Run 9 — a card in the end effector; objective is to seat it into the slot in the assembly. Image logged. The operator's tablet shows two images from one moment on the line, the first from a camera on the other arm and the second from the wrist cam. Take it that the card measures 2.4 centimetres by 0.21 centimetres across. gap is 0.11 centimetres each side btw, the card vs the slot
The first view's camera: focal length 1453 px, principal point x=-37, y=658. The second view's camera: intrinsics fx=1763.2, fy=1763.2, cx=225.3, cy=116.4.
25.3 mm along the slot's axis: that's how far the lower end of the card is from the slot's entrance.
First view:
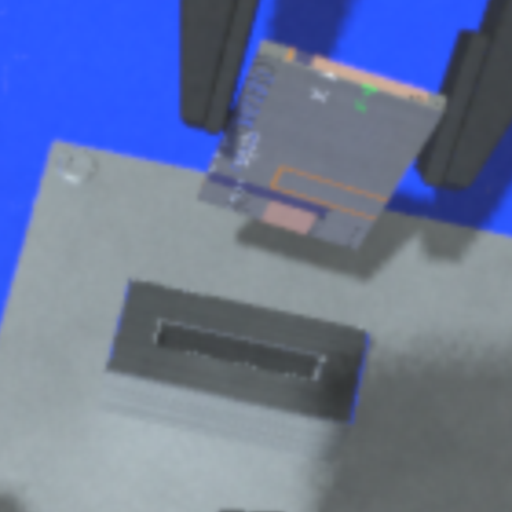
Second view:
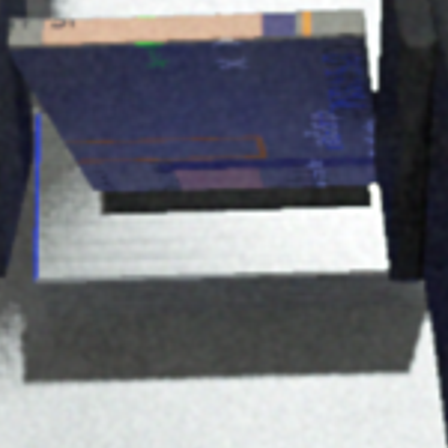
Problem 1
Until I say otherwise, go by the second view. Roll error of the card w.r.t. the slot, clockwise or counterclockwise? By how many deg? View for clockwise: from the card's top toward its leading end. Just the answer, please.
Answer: 2° clockwise
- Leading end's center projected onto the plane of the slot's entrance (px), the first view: x=248, y=311
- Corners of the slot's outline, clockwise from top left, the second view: x=103, y=172, x=368, y=165, x=370, y=206, x=103, y=213
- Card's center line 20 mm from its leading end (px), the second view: x=206, y=91
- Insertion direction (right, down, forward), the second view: [0.01, 0.35, 0.94]

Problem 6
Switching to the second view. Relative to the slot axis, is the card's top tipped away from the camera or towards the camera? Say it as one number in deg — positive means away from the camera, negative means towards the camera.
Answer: 0
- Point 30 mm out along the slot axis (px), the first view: x=273, y=243
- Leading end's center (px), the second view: x=236, y=176
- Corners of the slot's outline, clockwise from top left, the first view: x=161, y=320, x=322, y=356, x=317, y=379, x=155, y=343

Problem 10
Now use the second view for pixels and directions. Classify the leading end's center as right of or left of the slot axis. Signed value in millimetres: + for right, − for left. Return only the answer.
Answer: 0.0

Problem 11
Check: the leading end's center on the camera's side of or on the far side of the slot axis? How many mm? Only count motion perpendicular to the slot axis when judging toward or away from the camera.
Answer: 7.1 mm to the camera's side

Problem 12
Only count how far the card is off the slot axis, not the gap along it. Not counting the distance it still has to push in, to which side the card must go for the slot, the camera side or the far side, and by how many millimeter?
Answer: To the far side, 7.1 mm.
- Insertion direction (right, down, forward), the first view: [0.02, 0.29, 0.96]
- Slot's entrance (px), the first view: x=238, y=349
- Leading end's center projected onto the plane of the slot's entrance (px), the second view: x=237, y=259
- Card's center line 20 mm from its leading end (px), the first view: x=322, y=134
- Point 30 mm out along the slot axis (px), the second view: x=235, y=76
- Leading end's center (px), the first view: x=277, y=219

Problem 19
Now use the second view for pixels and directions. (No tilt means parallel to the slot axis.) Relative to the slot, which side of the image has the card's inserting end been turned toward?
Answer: Right

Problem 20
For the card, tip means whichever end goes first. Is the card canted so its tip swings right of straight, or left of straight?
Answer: Right
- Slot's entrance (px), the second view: x=236, y=189
